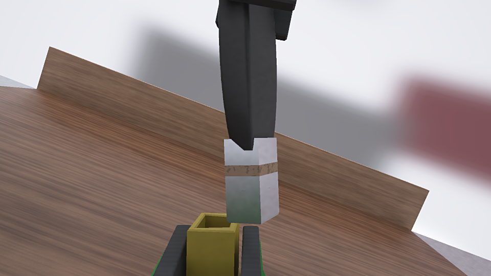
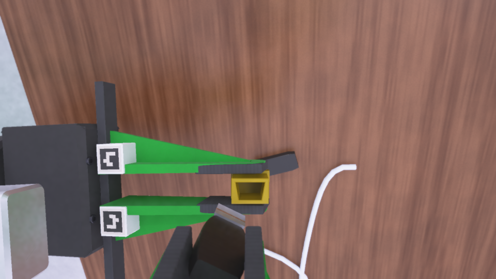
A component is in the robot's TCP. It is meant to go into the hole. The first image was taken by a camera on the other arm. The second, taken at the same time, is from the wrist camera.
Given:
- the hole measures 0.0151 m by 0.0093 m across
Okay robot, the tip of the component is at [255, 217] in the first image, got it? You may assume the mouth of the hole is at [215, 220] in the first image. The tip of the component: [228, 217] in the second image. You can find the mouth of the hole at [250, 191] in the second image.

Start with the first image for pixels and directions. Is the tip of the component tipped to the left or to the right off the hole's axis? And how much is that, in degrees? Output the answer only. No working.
Right, 3°
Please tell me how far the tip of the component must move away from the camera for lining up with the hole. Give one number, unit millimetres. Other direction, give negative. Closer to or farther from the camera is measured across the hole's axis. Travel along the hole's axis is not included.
12
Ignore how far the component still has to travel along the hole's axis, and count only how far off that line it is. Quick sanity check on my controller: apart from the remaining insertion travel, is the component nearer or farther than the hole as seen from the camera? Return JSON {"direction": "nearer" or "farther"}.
{"direction": "nearer"}
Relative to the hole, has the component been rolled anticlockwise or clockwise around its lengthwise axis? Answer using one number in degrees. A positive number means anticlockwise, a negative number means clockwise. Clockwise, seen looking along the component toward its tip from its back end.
-26
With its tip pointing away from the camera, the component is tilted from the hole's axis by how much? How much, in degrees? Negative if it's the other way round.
-1
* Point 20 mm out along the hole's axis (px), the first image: [217, 155]
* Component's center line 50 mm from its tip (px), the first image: [248, 30]
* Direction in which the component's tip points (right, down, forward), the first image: [0.04, 1.00, -0.01]
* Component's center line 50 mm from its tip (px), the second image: [220, 251]
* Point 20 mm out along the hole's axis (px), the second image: [250, 200]
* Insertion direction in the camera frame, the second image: [0.01, -0.04, 1.00]
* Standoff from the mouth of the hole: 4 mm
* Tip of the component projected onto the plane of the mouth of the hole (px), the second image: [228, 214]
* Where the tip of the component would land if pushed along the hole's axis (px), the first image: [255, 233]
